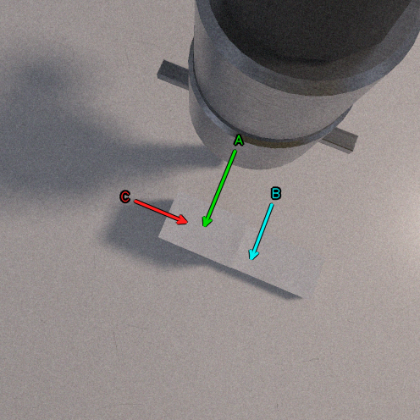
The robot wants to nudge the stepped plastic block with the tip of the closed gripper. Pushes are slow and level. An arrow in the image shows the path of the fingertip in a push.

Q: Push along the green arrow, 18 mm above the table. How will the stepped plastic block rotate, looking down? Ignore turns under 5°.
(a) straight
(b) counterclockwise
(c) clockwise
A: b
